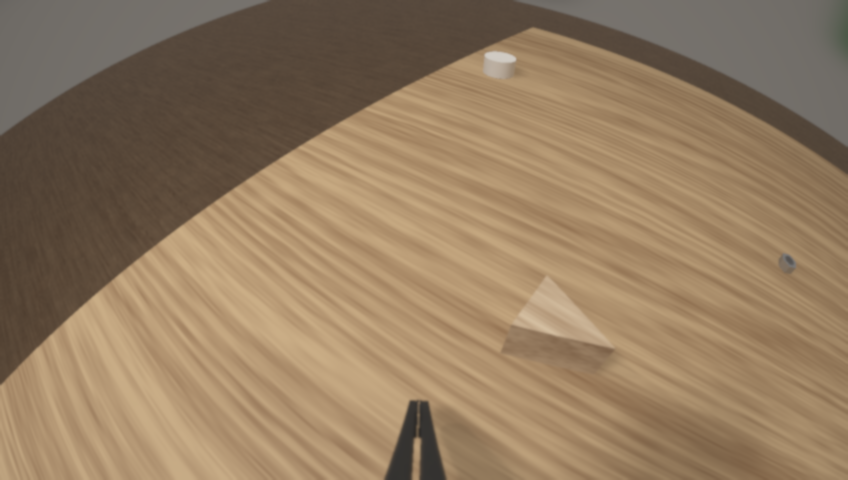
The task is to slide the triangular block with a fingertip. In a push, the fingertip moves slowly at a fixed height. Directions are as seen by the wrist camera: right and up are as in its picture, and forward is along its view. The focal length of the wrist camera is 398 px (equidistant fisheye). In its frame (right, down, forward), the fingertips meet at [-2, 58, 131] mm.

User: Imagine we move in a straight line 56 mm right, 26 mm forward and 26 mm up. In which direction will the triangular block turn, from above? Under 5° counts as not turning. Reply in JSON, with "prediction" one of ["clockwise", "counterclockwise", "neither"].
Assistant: {"prediction": "clockwise"}

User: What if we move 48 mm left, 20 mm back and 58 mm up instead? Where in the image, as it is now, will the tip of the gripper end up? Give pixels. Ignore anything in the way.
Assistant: [255, 239]

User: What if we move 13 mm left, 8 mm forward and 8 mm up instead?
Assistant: [384, 377]
